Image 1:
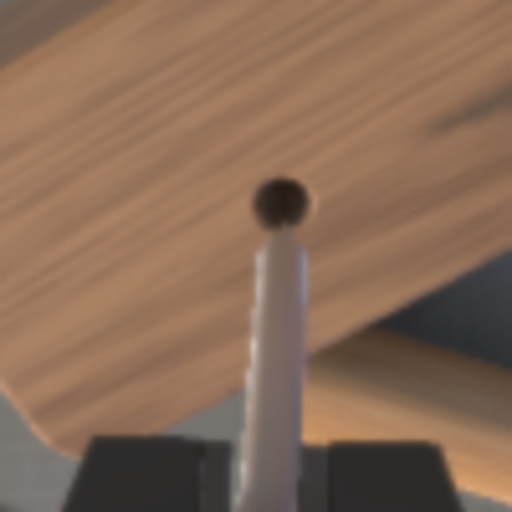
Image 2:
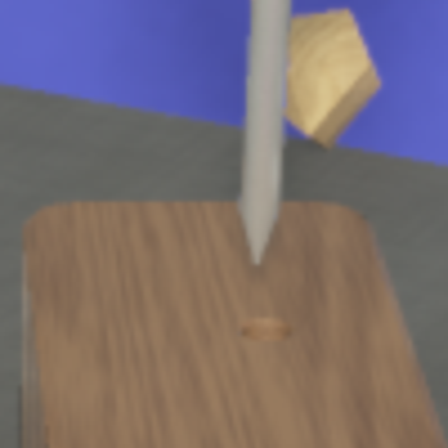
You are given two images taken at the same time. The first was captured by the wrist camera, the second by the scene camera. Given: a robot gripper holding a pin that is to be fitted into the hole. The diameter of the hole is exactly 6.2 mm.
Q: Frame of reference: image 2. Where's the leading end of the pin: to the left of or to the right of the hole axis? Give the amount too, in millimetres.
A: Left, 1.3 mm
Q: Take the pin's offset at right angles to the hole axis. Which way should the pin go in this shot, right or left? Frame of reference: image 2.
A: It should go right.
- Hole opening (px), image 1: (283, 204)
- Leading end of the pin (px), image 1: (284, 226)
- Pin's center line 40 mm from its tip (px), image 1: (272, 441)
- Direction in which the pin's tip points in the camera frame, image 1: [0.04, -0.52, 0.85]
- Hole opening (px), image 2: (265, 329)
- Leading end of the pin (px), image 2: (256, 262)
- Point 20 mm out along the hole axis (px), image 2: (269, 184)
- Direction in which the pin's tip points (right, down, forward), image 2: [0.01, 0.93, 0.36]
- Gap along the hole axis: 8.9 mm
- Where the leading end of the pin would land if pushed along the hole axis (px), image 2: (254, 327)
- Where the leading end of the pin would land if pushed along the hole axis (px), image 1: (284, 192)
